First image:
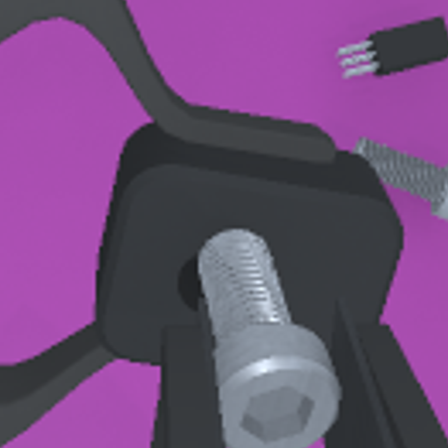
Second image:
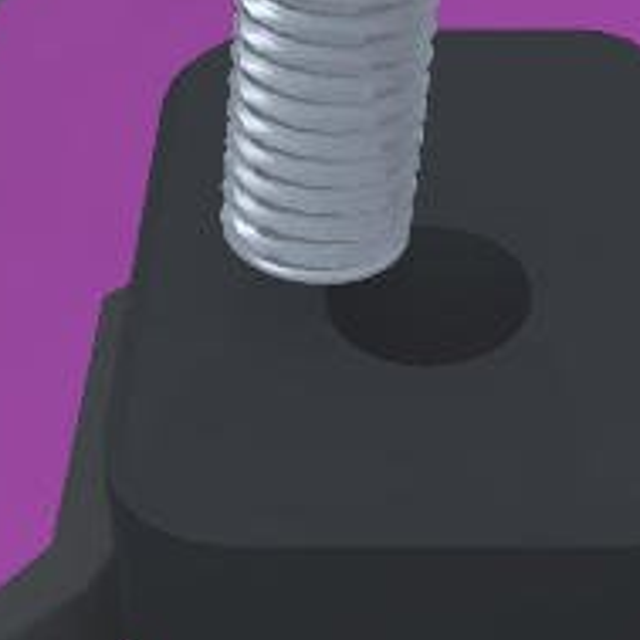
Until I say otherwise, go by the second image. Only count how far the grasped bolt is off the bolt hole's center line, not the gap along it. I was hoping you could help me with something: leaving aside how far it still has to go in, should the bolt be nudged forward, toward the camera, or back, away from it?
forward
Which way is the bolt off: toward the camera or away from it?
Away from the camera, 0.8 mm.
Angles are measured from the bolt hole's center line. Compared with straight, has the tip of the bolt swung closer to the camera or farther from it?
closer
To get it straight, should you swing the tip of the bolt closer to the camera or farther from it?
farther
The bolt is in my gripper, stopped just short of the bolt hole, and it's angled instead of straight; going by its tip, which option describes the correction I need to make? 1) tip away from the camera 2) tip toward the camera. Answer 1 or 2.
1
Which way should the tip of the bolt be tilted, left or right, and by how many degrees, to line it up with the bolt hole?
Right, 6 degrees
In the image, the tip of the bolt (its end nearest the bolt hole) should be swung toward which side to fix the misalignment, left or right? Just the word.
right
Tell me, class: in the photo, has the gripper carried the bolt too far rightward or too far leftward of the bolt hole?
It has carried it too far leftward.
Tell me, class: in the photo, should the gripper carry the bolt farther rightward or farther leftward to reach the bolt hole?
It should carry it farther rightward.
